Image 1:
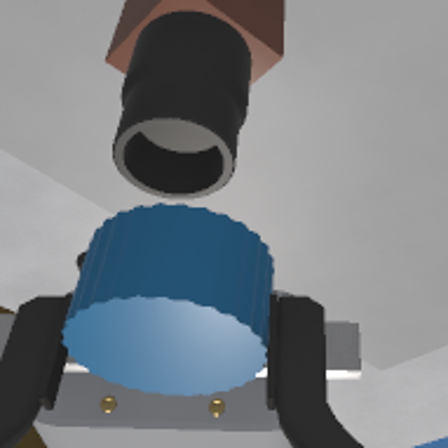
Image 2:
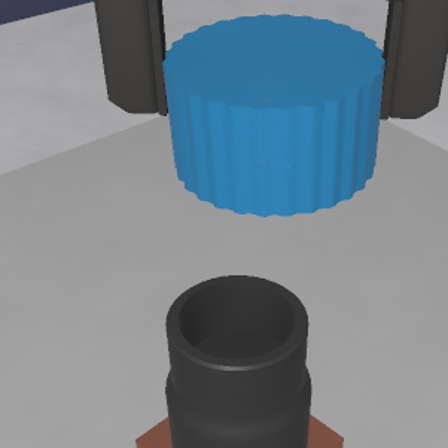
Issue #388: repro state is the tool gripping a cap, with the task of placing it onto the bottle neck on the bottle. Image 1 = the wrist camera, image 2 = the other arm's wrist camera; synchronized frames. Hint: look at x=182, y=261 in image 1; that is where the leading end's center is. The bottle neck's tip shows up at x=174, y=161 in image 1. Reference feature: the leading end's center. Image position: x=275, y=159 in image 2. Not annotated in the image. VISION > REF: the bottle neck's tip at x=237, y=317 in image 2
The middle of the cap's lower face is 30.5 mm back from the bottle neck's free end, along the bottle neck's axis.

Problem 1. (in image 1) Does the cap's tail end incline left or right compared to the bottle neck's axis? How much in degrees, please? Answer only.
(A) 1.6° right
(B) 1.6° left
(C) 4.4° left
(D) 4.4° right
B

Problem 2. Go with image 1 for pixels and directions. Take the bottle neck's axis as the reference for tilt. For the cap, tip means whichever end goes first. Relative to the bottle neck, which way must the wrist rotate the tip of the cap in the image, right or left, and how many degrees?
Left, 1.6 degrees

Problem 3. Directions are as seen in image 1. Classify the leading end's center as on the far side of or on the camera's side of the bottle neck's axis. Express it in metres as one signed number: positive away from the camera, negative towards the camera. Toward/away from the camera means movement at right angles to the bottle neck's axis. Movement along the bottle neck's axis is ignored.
-0.0073

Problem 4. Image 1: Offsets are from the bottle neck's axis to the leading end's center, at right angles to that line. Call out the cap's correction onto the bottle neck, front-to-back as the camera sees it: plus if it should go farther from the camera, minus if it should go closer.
+7.3 mm
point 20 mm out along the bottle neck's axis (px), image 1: x=160, y=234
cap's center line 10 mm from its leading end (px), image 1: x=173, y=310
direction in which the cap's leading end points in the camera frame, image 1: [0.03, -0.70, 0.72]
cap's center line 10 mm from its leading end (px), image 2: x=274, y=103
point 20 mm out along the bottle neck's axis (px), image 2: x=235, y=231
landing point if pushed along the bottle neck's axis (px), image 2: x=272, y=298
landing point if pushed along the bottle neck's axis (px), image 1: x=201, y=143

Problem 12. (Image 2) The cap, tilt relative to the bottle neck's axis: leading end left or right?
right

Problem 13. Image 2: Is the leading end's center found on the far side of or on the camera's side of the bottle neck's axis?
far side

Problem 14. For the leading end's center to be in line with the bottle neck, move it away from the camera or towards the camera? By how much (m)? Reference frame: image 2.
0.0057 m towards

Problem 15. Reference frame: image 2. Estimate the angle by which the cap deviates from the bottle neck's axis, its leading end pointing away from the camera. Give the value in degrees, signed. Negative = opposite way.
0.5
